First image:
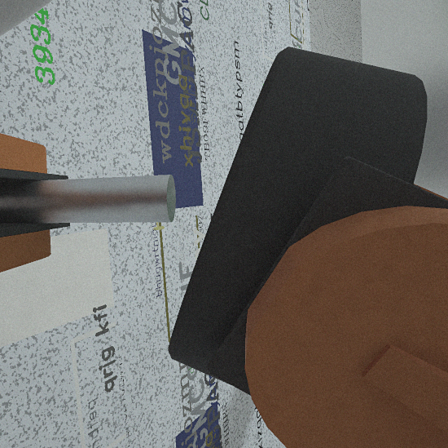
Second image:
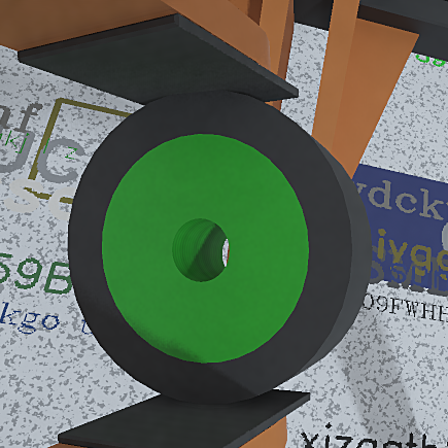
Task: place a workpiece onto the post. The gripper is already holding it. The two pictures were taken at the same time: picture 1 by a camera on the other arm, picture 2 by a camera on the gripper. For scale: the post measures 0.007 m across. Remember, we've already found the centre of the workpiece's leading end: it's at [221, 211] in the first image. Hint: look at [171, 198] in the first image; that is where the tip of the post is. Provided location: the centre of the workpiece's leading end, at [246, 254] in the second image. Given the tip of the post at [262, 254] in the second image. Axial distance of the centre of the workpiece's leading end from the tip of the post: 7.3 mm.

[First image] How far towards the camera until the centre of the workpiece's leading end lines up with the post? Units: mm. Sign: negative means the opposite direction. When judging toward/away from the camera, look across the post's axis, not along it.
0.3

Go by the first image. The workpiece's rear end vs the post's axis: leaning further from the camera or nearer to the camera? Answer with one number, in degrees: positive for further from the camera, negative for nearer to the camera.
1
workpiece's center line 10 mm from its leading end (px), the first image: [291, 235]
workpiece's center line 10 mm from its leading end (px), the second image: [215, 251]
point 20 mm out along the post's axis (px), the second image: [251, 255]
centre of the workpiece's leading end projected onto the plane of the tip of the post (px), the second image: [250, 254]
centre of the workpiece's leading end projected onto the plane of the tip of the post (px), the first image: [172, 212]
